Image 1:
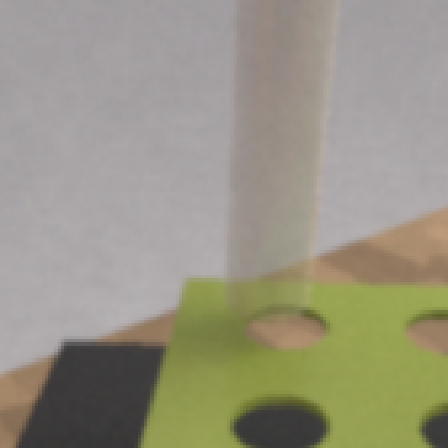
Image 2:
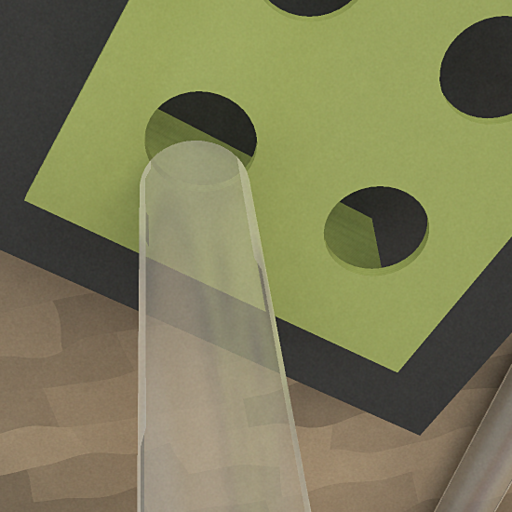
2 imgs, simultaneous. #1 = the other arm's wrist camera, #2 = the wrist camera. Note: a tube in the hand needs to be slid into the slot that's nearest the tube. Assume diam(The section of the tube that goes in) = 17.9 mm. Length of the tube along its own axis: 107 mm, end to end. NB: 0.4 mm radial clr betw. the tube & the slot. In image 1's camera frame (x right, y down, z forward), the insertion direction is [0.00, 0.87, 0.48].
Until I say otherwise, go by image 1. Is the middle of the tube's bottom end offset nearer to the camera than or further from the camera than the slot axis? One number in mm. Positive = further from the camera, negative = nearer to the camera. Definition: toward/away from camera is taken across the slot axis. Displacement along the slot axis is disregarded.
-1
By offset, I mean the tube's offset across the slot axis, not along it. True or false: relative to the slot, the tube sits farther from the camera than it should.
False
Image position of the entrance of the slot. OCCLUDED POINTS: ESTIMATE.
x=286, y=326
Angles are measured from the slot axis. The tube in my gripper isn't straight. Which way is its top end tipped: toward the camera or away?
Toward the camera.
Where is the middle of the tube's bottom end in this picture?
x=266, y=301
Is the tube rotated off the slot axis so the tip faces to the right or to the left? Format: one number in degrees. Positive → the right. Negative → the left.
-3
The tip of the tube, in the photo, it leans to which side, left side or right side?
left
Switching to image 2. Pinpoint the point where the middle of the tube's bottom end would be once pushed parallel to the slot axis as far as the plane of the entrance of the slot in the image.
x=196, y=166
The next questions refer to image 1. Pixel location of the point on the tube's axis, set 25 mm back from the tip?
x=273, y=198
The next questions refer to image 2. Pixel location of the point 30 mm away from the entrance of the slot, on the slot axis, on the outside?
x=191, y=239
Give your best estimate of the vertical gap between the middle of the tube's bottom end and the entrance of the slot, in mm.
7
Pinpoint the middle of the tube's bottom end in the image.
x=194, y=187
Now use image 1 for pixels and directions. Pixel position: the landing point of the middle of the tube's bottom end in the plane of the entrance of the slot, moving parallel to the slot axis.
x=266, y=329
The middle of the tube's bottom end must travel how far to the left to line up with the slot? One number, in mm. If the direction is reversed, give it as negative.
-4
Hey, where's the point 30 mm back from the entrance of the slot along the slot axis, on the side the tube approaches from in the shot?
x=288, y=200
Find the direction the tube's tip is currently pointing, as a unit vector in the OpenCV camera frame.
[-0.05, 0.83, 0.55]
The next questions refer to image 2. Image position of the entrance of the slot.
x=201, y=143
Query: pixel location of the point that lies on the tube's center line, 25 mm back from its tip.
x=202, y=272
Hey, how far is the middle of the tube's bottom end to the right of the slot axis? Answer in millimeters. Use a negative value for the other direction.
0
